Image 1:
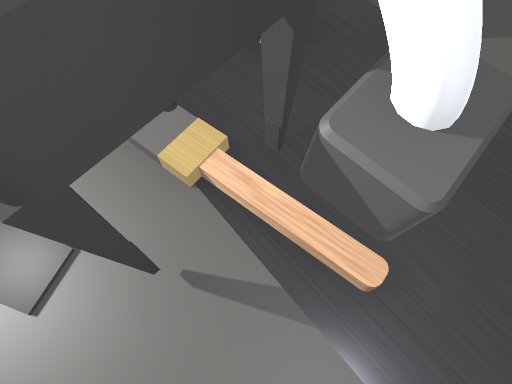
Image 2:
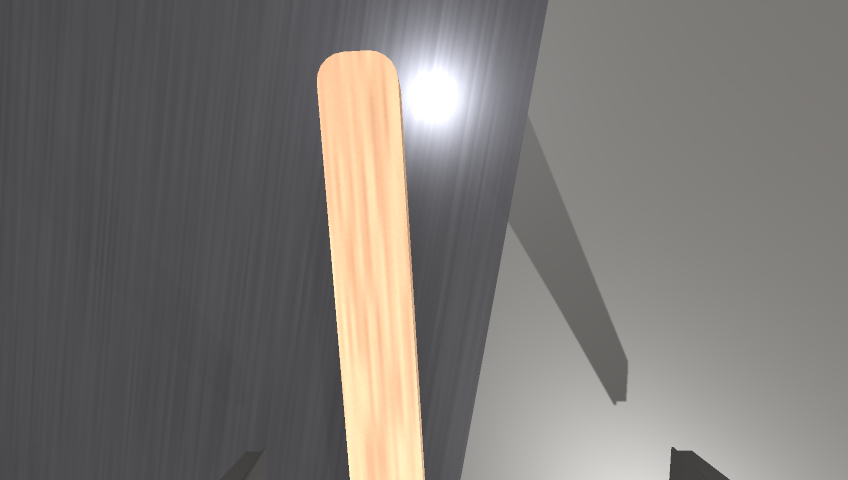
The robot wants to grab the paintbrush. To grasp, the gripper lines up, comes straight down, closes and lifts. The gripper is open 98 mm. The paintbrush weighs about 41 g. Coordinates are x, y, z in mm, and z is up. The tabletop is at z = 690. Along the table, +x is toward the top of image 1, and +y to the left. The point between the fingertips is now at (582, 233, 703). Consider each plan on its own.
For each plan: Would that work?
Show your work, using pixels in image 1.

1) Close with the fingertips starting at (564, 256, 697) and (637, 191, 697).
Open fingertips: (177, 234) and (284, 130)
Their height above the table: 7 mm
Way in: clear.
The fingers overlap it by 5 mm from their tips.
Width at the pads: 18 mm
Once gripped, the pads press on it head-on.
Weight: about 41 g
Center of mass: (220, 169), 12 mm horizontally from the middle of where it's gripped
The pads can hold that.
Answer: Yes

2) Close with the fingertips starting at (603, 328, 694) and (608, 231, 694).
Open fingertips: (73, 180) and (224, 171)
Their height above the table: 4 mm
Way in: a finger hits the paintbrush at (224, 171).
Answer: No

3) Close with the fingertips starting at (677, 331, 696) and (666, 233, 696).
Open fingertips: (94, 92) and (224, 101)
Their height above the table: 6 mm
Way in: clear.
The fingers overlap it by 6 mm from their tips.
They only catch its edge, so the first finger pushes it aside.
Answer: No
